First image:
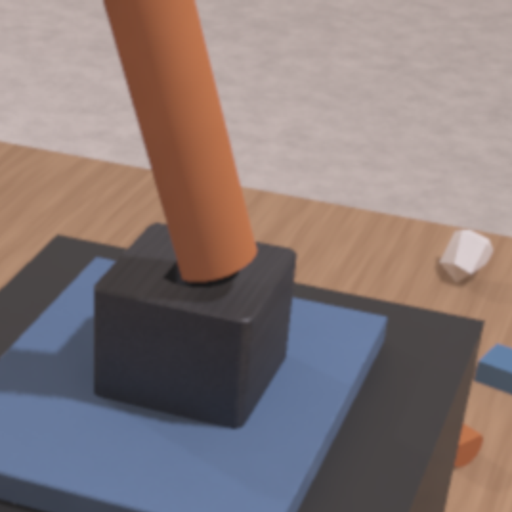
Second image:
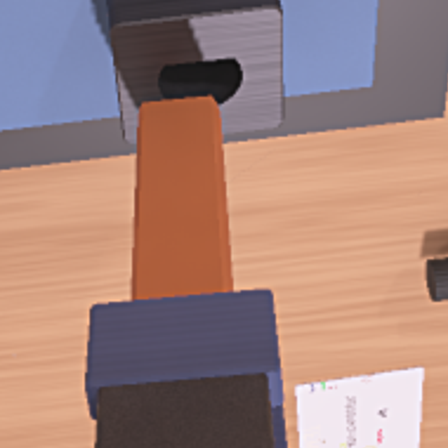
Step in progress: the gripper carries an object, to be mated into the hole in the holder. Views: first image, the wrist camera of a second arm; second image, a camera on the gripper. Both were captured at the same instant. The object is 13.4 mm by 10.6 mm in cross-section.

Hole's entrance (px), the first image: (197, 267)
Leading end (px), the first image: (215, 259)
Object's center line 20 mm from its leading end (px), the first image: (183, 141)
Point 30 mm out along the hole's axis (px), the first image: (207, 86)
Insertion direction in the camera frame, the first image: [-0.01, 0.79, 0.62]
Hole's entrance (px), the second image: (200, 79)
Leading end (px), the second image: (179, 120)
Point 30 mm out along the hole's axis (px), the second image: (225, 220)
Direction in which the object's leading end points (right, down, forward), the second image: [0.00, -0.50, 0.87]
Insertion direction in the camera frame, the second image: [-0.10, -0.71, 0.69]
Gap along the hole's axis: 4 mm
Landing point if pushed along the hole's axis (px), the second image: (176, 101)
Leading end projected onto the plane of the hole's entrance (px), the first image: (213, 283)
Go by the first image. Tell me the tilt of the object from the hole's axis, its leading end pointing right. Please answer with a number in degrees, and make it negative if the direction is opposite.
17
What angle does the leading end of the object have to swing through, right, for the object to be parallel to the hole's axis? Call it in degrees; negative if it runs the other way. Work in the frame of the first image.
-17
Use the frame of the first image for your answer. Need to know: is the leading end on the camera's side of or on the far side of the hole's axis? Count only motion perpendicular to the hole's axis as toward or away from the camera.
Camera's side
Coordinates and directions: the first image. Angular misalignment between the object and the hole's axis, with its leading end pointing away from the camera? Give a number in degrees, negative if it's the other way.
-1
